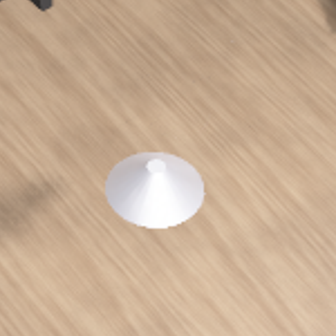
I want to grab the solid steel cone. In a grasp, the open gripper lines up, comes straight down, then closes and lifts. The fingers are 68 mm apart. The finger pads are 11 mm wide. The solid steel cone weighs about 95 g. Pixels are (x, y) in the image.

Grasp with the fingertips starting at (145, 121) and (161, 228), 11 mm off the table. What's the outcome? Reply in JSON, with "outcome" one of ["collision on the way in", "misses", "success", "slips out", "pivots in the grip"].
{"outcome": "slips out"}
